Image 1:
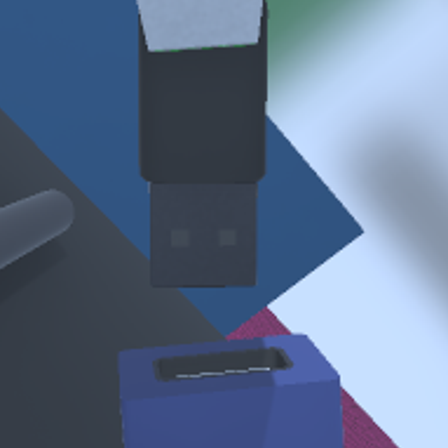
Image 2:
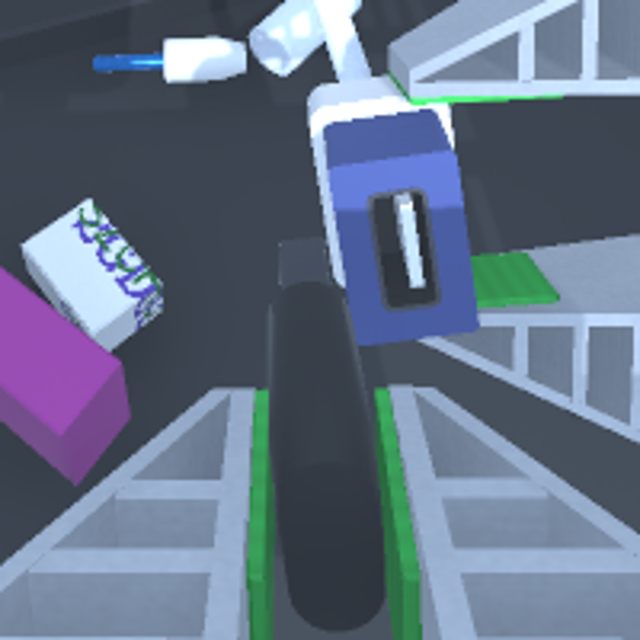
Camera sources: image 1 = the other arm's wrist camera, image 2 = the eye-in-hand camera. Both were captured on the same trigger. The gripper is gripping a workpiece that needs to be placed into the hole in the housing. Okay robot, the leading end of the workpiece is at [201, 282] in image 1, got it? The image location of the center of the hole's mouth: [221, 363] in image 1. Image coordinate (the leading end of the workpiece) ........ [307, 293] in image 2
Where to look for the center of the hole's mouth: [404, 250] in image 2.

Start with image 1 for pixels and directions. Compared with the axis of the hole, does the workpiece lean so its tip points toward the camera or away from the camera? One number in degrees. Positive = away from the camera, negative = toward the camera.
1

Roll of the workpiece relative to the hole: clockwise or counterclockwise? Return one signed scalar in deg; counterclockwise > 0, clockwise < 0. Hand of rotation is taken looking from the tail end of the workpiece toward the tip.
-3

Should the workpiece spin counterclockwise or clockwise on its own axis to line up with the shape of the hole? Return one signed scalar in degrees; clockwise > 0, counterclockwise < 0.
-3

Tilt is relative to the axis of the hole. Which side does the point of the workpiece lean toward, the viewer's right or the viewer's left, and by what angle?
The viewer's left, 4°

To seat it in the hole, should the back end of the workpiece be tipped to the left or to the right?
left

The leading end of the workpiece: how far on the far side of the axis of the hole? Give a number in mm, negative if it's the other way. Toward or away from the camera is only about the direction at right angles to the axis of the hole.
10.4

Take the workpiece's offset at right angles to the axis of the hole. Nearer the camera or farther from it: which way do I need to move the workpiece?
Nearer the camera.

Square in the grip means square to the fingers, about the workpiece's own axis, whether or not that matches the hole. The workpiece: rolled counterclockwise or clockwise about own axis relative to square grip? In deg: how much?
counterclockwise, 4°
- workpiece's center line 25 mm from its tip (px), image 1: [202, 62]
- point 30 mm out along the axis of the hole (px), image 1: [201, 66]
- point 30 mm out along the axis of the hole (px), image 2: [451, 437]
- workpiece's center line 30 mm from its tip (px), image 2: [326, 483]
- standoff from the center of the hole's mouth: 5.8 mm
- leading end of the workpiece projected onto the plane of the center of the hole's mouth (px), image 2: [306, 265]
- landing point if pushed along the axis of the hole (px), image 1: [205, 330]

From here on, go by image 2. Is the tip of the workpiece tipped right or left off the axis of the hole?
left

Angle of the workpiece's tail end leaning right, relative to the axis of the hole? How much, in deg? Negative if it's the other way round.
2
